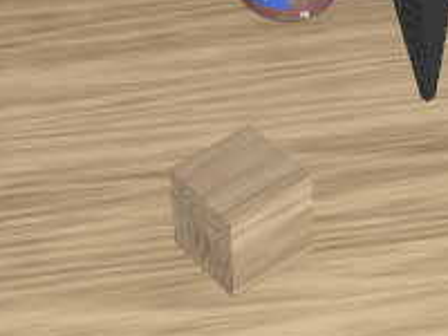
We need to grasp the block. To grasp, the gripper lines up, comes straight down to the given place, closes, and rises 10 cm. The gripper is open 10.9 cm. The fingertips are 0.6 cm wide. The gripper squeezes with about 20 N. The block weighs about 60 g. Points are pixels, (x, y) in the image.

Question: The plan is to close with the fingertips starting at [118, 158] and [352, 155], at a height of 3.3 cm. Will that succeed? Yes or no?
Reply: No
